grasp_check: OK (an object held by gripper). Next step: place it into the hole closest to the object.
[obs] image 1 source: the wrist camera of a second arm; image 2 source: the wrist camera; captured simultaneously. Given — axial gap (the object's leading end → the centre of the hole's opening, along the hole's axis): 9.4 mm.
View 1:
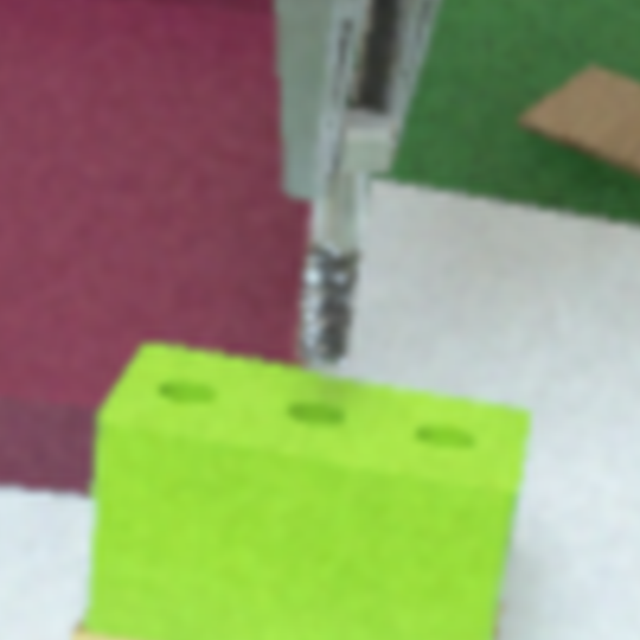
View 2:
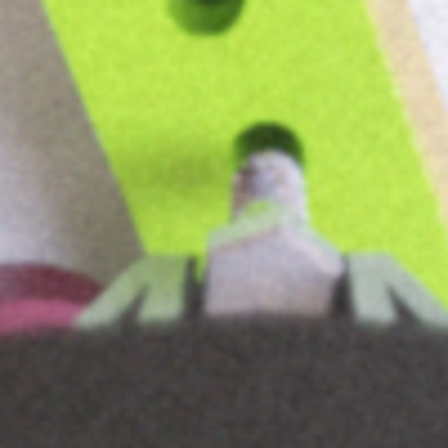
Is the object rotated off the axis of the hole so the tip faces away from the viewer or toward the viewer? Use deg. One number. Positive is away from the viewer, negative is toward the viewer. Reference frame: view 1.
0

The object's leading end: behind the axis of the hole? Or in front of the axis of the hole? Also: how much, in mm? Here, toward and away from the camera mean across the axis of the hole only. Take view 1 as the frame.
0.2 mm behind

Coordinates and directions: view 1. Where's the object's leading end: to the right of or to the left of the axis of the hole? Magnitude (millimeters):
0.3 mm left
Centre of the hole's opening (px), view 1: [315, 414]
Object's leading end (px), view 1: [321, 355]
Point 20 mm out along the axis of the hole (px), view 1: [333, 287]
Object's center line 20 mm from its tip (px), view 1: [338, 223]
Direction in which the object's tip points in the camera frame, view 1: [-0.10, 0.84, 0.53]
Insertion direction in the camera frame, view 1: [-0.11, 0.84, 0.52]
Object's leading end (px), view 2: [267, 185]
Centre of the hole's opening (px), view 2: [267, 158]
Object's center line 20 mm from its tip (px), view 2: [267, 245]
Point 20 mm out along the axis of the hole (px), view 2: [266, 212]
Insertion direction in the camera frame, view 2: [0.00, -0.29, 0.96]
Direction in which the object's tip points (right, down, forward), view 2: [-0.01, -0.29, 0.96]
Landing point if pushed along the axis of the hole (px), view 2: [267, 161]
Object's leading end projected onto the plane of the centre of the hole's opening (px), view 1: [313, 413]
